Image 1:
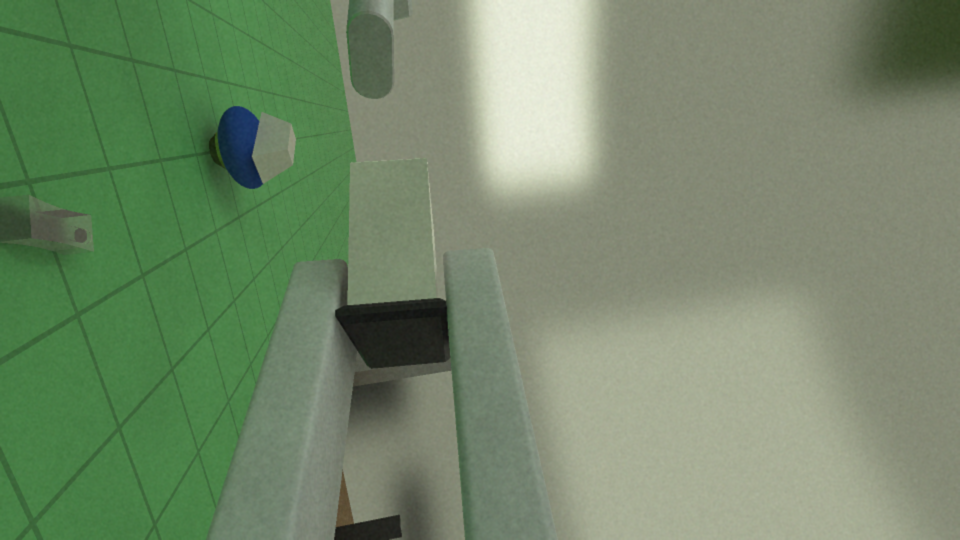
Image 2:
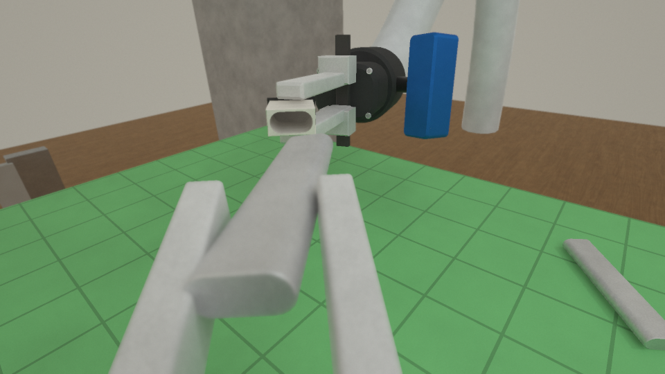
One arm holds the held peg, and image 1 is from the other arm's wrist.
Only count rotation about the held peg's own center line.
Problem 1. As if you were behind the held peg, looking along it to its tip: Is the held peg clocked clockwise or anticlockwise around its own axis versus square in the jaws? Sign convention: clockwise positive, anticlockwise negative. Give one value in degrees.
-6
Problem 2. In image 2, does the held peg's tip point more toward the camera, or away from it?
Away
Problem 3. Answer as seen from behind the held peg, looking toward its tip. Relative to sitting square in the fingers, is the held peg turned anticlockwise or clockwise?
Anticlockwise
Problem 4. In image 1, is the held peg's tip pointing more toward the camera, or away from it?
Toward
